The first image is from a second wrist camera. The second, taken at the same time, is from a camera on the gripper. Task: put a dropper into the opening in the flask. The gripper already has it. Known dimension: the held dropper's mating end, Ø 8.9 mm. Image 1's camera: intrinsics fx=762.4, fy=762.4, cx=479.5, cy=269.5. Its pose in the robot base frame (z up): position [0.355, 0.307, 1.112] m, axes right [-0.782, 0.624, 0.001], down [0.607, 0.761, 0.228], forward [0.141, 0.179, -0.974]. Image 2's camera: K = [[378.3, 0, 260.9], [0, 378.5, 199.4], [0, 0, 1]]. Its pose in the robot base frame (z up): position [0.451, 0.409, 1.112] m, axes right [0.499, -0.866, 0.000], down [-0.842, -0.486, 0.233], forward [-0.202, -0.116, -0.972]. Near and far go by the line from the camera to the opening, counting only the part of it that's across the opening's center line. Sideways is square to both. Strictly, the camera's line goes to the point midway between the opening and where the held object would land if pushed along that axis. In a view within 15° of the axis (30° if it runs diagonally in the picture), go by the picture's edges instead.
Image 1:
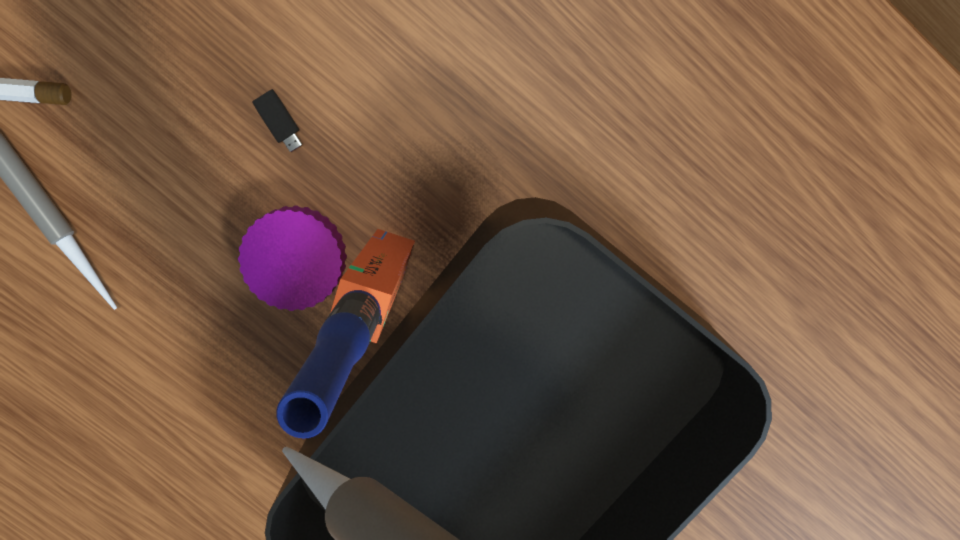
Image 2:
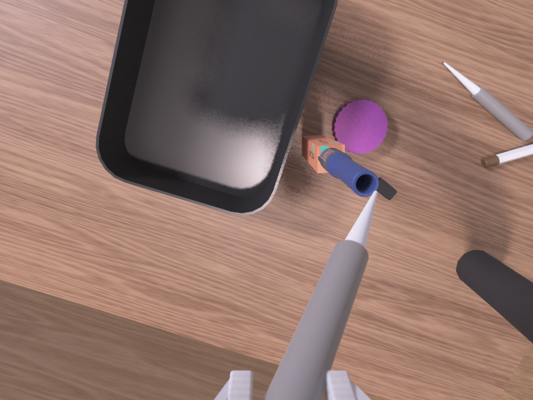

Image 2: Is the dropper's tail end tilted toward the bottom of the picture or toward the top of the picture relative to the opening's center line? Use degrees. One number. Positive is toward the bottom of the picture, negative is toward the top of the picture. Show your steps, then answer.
Tip at [375, 192]
50 mm back along its center line: [348, 261]
If it were straight, that would be at [419, 224]
The difference has a component of 44.3 px toward the bottom of the picture
At about 2.73 px/mm, that's 44.3 / 2.73 = 16.2 mm
Its tail end leans asin(16.2 / 50) = 19° that way, so its tip points toward the top of the picture
Final answer: 19
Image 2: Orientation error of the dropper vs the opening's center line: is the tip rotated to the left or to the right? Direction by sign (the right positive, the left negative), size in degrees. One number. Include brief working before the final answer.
Tip at [375, 192]
50 mm back along its center line: [348, 261]
If it were straight, that would be at [419, 224]
The difference has a component of 61.2 px to the left
At about 2.87 px/mm, that's 61.2 / 2.87 = 21.3 mm
Its tail end leans asin(21.3 / 50) = 25° that way, so its tip points to the right
Final answer: 25
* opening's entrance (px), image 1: [301, 415]
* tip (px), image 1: [286, 450]
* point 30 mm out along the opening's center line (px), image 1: [272, 468]
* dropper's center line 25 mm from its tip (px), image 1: [320, 479]
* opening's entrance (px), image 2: [365, 184]
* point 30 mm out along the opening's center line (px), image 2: [384, 197]
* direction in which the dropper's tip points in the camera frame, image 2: [0.43, -0.51, 0.75]
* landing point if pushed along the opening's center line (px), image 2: [364, 184]
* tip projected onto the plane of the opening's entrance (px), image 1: [304, 416]
